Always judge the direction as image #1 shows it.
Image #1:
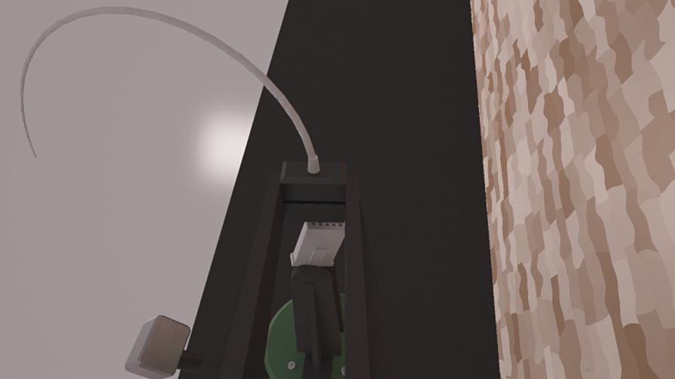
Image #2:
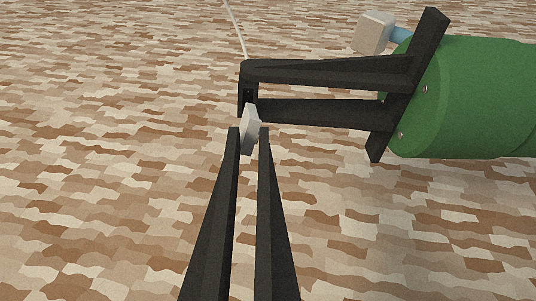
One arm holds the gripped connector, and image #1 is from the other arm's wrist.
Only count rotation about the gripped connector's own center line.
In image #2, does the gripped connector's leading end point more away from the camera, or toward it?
Away

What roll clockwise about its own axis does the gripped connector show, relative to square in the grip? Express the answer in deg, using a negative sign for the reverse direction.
-17

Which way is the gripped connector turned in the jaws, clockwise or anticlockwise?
Anticlockwise
